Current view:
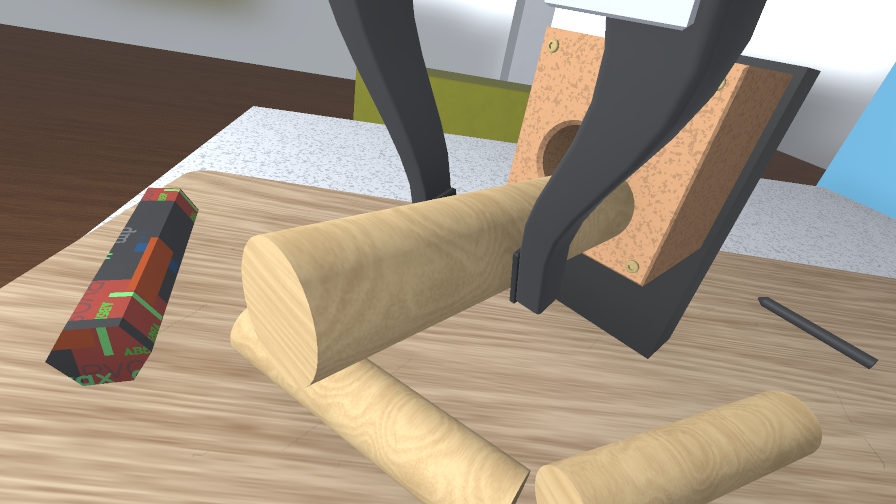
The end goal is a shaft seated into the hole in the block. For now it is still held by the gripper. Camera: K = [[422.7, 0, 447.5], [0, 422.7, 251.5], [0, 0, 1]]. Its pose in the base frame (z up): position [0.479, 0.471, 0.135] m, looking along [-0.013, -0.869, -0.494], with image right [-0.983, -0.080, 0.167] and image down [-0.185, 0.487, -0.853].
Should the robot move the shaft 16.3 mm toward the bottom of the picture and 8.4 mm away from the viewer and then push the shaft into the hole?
No. That move goes the wrong way. Tilt the shaft's back end 2.8° away from the viewer, pivoting on its tip. Move the shaft 16.3 mm toward the top of the picture and 8.4 mm away from the viewer. Then guide it straight in.
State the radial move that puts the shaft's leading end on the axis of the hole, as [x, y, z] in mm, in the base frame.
[11.9, -11.0, 8.7]
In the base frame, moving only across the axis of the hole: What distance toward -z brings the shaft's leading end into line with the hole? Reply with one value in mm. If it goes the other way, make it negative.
-8.7
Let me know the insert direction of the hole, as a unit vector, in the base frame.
[-0.68, -0.74, 0.00]
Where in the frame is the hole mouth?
[571, 163]
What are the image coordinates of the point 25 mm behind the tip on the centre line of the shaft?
[560, 216]
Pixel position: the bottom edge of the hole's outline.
[578, 199]
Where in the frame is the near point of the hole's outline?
[605, 153]
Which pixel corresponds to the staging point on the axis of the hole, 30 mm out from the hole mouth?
[520, 172]
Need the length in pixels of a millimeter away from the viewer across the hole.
2.5
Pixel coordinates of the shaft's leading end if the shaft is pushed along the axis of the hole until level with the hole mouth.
[601, 202]
